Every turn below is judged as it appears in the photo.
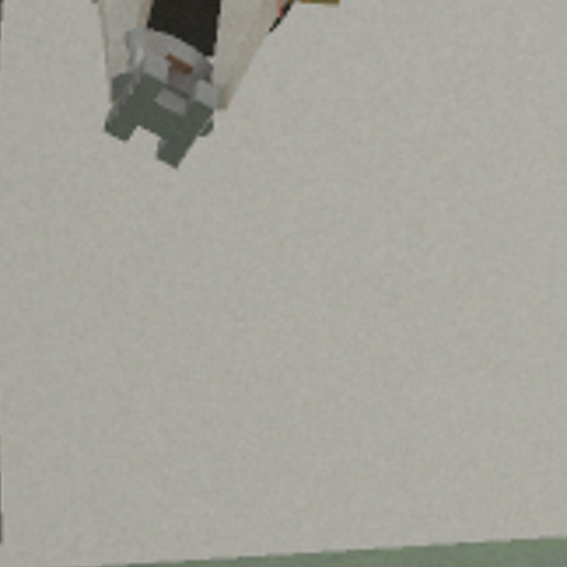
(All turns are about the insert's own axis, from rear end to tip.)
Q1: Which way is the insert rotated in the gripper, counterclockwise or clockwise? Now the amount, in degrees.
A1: Clockwise, 28 degrees

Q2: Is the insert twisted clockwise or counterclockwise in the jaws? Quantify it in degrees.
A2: Clockwise, 28 degrees
